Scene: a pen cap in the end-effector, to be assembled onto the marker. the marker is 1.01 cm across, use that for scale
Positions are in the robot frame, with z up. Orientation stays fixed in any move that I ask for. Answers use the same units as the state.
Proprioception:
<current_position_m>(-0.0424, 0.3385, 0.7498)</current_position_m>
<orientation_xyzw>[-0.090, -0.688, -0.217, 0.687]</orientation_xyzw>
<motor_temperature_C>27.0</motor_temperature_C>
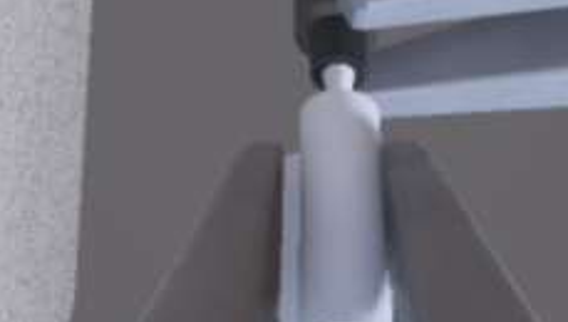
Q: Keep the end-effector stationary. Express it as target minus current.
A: (0.0000, 0.0000, 0.0000)
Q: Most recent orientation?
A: [-0.090, -0.688, -0.217, 0.687]
